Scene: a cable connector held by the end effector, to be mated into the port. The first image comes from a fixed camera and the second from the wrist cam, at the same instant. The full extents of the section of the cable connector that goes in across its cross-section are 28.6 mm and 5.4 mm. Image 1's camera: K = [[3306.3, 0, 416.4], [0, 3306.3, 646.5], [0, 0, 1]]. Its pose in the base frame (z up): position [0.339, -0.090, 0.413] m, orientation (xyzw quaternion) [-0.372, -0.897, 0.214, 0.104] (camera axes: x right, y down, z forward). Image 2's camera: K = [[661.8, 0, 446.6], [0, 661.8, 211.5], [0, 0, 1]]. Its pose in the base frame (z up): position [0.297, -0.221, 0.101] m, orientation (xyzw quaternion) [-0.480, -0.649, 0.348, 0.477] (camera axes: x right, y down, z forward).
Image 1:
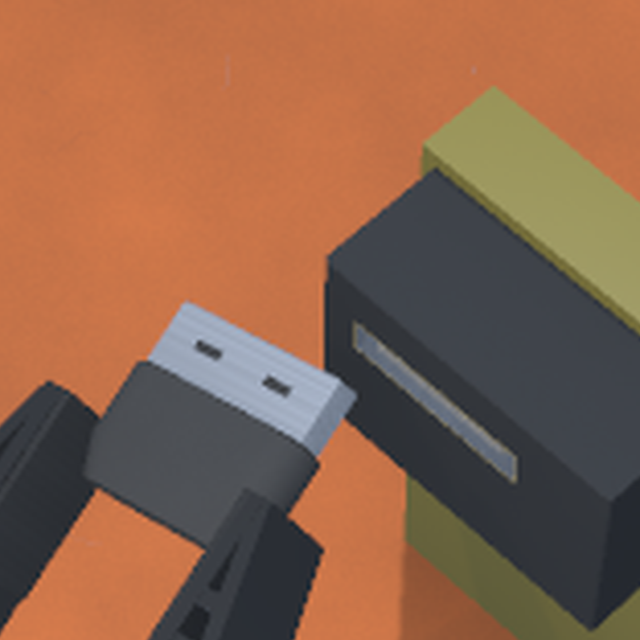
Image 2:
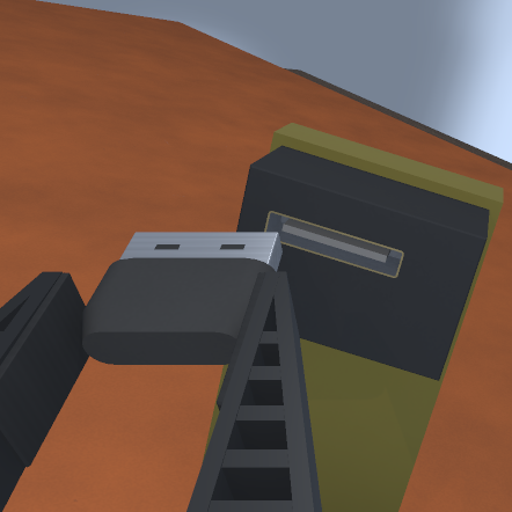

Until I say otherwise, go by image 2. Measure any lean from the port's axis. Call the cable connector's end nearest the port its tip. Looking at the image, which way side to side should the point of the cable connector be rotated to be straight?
Right
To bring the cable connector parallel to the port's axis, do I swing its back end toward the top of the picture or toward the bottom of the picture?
up
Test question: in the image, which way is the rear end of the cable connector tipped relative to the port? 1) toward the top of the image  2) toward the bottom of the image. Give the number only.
2
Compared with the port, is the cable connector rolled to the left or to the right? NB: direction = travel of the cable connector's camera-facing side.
left
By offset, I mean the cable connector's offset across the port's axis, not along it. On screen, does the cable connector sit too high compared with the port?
Yes
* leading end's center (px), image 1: [270, 347]
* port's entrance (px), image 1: [435, 402]
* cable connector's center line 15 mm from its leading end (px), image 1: [209, 441]
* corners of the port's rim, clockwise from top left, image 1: [357, 323], [515, 458], [513, 481], [356, 347]
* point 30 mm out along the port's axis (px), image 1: [270, 543]
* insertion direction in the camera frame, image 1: [0.70, -0.62, 0.35]
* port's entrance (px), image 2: [333, 244]
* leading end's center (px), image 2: [209, 242]
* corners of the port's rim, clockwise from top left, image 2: [270, 212], [402, 252], [395, 276], [265, 236]
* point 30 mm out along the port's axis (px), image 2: [289, 305]
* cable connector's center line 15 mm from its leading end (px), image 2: [186, 295]
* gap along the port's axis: 0.0076 m
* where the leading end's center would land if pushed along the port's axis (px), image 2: [225, 230]
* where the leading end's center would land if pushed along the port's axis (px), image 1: [311, 313]
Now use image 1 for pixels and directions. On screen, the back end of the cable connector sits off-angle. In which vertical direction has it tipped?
Down
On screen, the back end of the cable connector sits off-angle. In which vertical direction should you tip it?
Up
